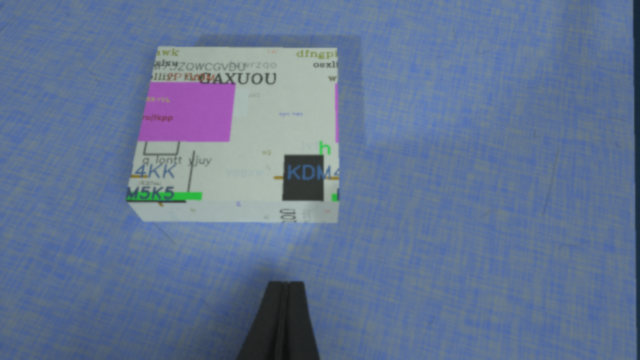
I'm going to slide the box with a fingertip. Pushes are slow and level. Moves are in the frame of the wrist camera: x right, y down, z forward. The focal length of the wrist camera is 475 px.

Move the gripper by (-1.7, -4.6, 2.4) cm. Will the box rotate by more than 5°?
No.
